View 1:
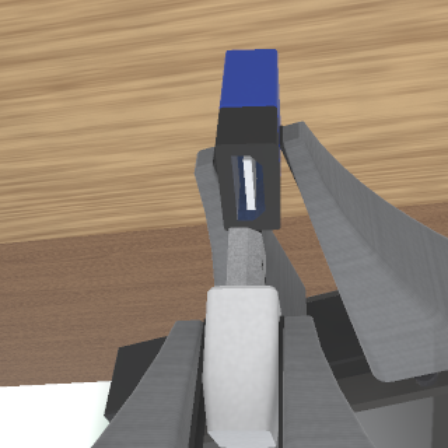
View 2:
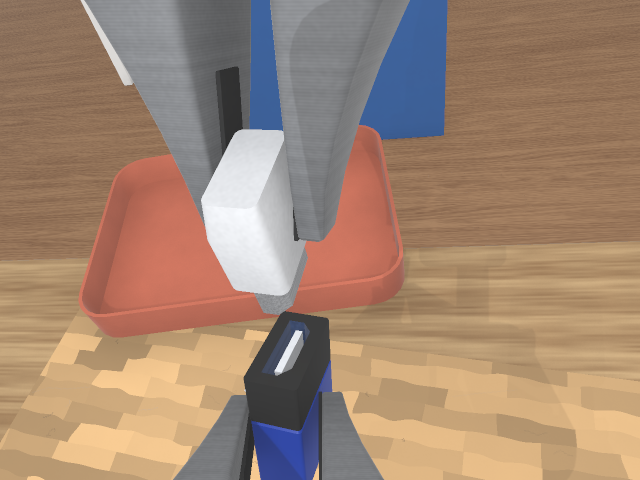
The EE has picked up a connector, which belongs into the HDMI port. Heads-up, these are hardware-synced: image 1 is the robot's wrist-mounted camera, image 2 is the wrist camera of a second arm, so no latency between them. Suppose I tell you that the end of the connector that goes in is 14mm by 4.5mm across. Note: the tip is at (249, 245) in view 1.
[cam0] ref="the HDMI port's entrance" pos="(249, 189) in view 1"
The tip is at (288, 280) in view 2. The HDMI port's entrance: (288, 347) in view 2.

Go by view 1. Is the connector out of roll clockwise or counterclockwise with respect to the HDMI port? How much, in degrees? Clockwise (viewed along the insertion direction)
counterclockwise, 1 degree
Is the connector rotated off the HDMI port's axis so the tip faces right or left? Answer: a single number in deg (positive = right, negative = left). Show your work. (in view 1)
Tip at (249, 245)
20 mm back along its center line: (245, 385)
If it were straight, that would be at (243, 361)
The difference has a component of 2.8 px right
At about 7.63 px/mm, that's 2.8 / 7.63 = 0.4 mm
Its rear end leans asin(0.4 / 20) = 1° that way, so its tip points left
So: -1
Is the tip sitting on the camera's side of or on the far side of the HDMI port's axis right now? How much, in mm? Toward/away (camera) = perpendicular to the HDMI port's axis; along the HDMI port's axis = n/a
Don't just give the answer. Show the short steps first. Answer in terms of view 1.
View 1: tip at (249, 245), HDMI port at (249, 189)
View 2: tip at (288, 280), HDMI port at (288, 347)
Let g be the gap along the axis, d the offset away from view 1's camera, and s the offset to the right in view 1
s ≈ 0.4 mm
In view 1 it looks 8.3 mm out along the axis: 0.68 g + 0.74 d = 8.3
In view 2 it looks 11.2 mm out along the axis: 0.74 g - 0.58 d - 0.33 s = 11.2
Solving: g = 14.0 mm, d = -1.7 mm
So: camera's side, 1.7 mm
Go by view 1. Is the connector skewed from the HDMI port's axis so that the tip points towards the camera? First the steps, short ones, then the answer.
If it were straight, the connector would be seen about 47° from end-on
It's seen about 68° from end-on
Its rear end leans 68 - 47 = 21° away from the camera, so its tip points towards the camera
So: yes
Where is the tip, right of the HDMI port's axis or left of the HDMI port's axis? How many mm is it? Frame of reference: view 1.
right, 0.4 mm
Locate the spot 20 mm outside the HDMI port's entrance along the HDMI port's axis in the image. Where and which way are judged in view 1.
(244, 283)
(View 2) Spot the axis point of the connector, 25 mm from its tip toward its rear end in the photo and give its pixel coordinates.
(248, 175)
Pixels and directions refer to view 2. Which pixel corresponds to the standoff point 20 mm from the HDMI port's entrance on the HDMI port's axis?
(279, 254)
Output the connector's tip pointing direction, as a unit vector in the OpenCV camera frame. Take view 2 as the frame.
[0.17, 0.62, 0.77]
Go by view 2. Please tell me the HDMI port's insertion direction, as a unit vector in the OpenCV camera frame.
[0.05, 0.86, 0.51]
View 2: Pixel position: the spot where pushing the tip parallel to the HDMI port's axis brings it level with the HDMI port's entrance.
(294, 342)
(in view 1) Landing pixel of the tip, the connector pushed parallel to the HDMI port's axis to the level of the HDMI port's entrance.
(252, 182)
